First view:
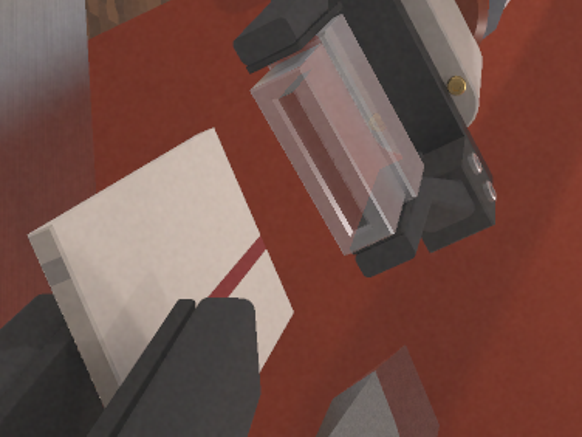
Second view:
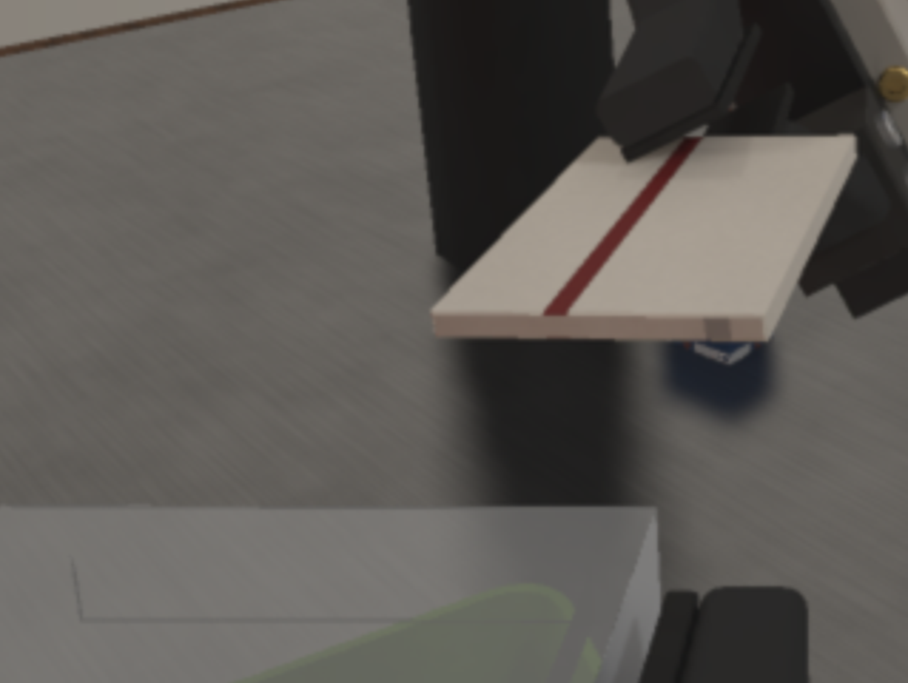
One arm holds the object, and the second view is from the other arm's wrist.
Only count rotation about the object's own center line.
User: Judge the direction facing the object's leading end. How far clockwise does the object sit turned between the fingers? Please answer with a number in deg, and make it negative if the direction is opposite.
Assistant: 23
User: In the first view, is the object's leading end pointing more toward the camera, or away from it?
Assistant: away
